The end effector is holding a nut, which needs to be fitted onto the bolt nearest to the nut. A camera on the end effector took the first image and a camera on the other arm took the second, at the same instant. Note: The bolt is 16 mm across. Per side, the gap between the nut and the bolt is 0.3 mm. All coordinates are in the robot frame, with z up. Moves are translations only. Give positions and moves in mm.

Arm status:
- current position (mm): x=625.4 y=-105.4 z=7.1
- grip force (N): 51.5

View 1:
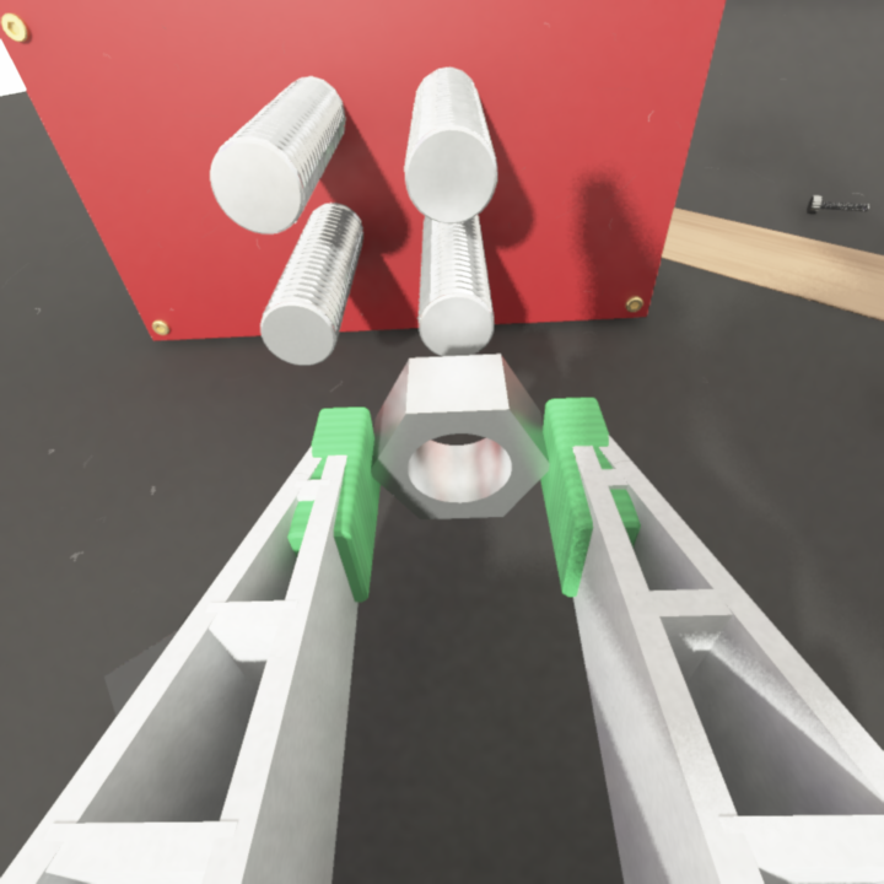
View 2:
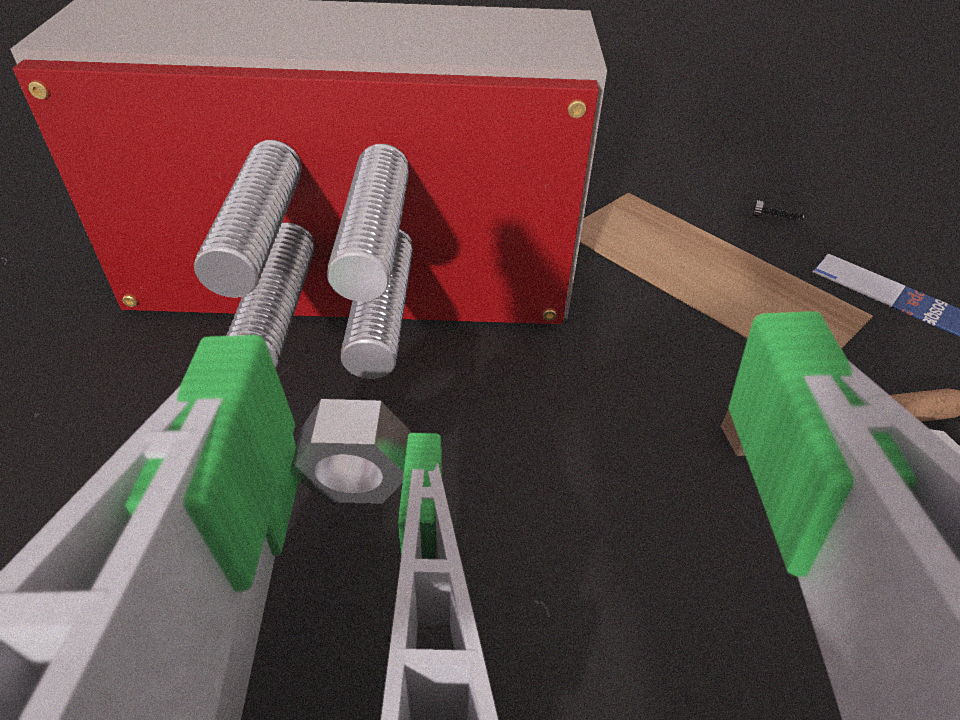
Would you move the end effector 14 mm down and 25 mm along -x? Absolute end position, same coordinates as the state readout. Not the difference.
x=600.4 y=-105.4 z=-6.9
